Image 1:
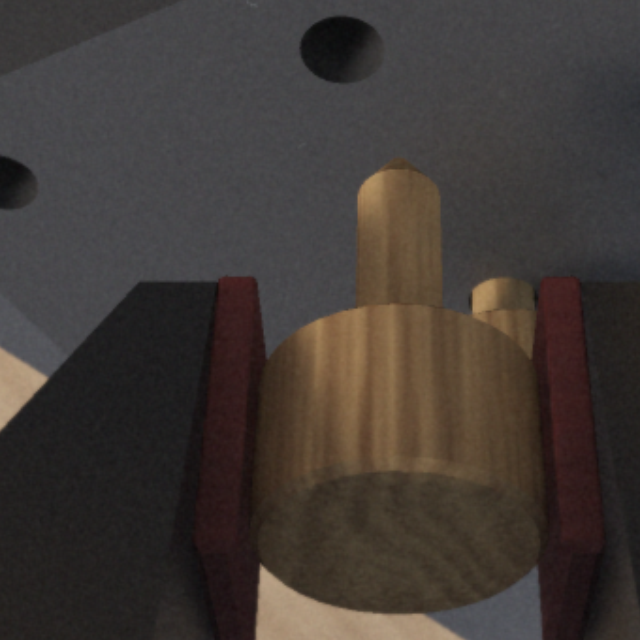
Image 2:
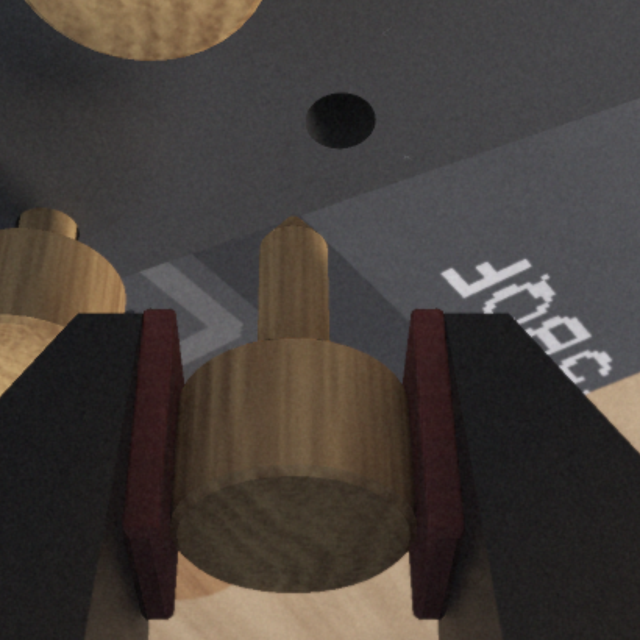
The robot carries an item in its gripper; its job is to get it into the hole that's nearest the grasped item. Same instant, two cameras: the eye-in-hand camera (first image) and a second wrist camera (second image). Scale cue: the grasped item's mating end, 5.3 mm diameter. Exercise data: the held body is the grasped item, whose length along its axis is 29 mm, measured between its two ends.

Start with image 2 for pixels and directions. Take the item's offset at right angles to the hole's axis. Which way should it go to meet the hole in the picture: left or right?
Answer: Right
